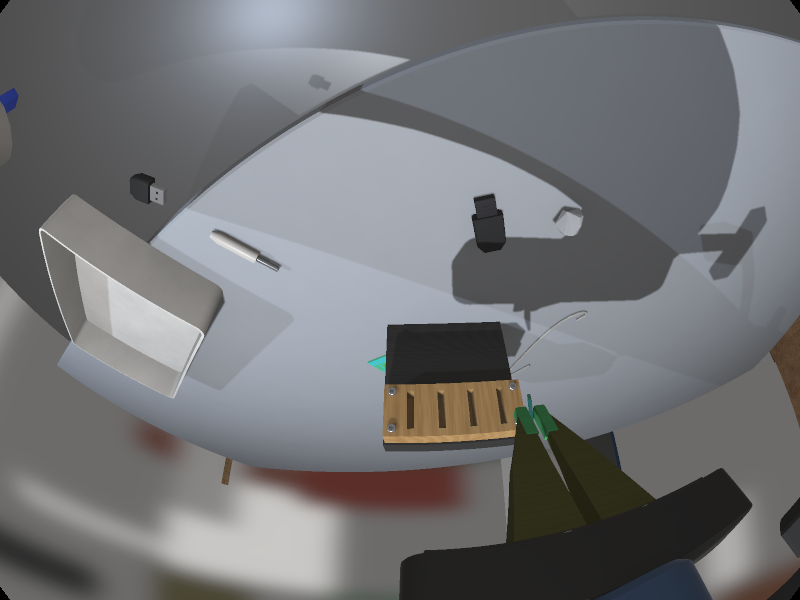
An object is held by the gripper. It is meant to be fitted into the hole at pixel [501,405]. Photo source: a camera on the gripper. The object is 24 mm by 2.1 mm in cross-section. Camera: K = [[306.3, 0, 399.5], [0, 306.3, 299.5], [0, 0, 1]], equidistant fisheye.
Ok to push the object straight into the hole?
No. Swing the object's rear end 20° right and 26° up in the image, pivoting on its leading end. Shift the object 17 mm left and 9 mm up in the image. Then push it straight in.
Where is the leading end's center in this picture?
(530, 411)
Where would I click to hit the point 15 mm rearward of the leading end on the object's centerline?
(530, 415)
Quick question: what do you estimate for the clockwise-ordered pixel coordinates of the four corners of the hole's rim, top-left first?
(495, 387), (501, 387), (507, 423), (500, 423)
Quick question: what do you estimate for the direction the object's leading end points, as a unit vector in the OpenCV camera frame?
[0.38, 0.20, 0.90]
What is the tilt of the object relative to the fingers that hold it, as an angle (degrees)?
36°
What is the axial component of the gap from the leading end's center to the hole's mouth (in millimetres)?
6 mm
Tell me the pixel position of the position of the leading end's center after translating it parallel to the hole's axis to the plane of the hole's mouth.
(527, 414)
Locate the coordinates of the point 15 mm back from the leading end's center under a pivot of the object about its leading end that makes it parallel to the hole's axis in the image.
(537, 403)
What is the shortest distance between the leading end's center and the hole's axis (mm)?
19 mm
